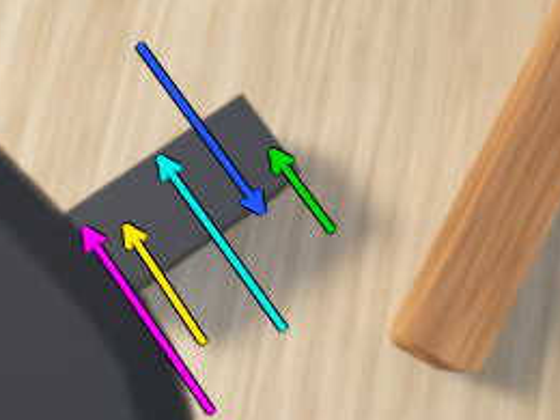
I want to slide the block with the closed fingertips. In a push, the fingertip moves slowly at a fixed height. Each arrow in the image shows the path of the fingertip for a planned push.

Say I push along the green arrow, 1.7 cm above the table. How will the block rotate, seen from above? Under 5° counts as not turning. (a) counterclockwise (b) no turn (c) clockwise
a
